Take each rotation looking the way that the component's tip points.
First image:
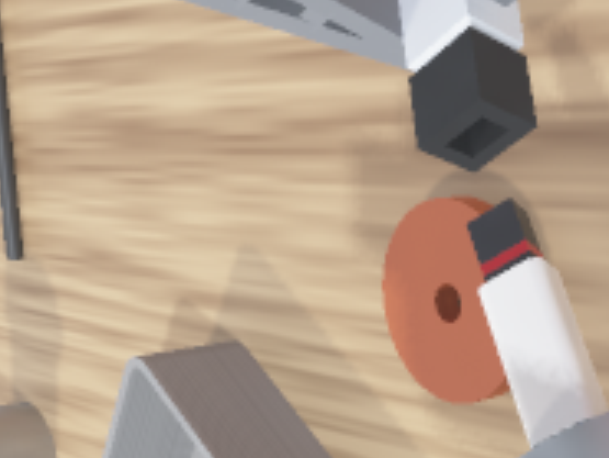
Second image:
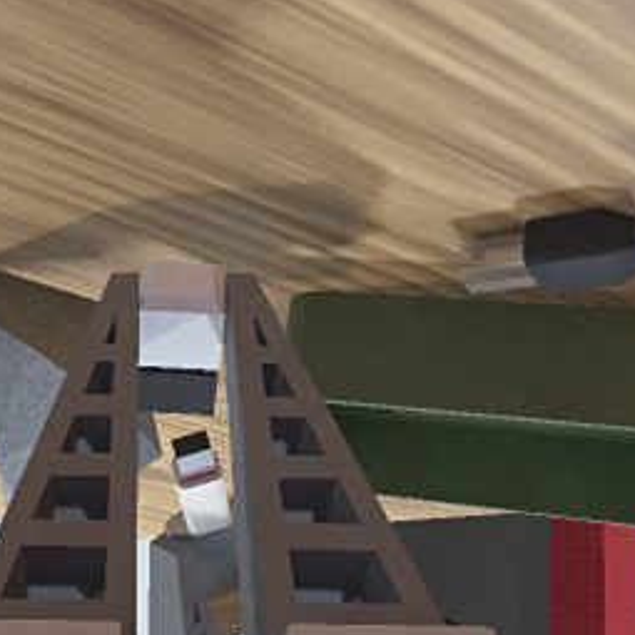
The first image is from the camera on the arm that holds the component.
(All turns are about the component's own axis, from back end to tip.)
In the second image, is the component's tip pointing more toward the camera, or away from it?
Toward

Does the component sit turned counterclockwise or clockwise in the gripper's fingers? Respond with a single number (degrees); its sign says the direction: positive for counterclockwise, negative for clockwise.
27
